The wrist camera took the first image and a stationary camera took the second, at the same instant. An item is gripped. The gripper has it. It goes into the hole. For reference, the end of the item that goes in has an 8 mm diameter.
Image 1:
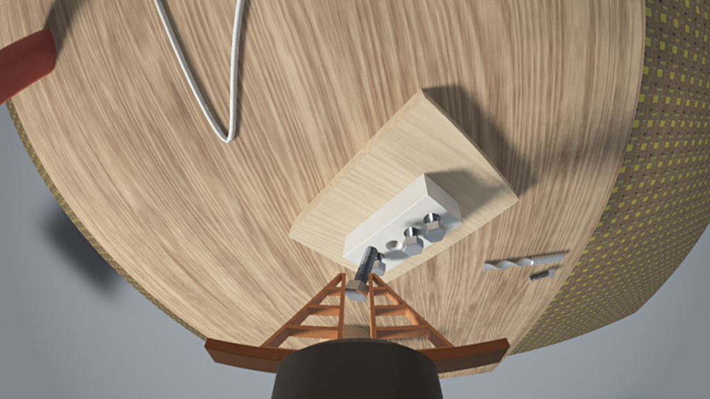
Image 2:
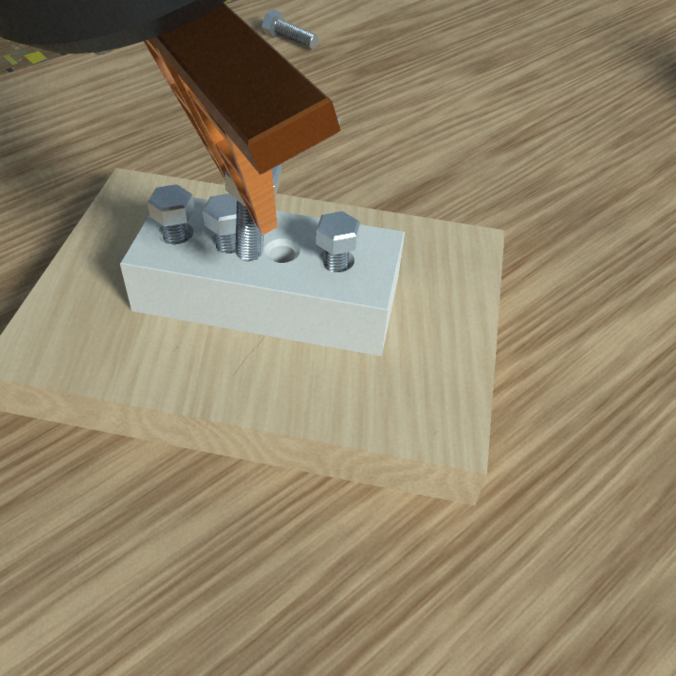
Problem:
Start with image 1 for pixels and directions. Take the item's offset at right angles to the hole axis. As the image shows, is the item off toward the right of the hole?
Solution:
No

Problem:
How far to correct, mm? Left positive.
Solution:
-14.4 mm

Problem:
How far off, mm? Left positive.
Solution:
14.4 mm

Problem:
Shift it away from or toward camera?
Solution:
Away

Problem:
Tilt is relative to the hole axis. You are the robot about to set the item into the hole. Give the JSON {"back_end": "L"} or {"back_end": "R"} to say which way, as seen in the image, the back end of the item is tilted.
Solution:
{"back_end": "L"}

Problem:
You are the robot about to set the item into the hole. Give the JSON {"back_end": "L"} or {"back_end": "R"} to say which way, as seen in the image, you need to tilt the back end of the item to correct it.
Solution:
{"back_end": "R"}
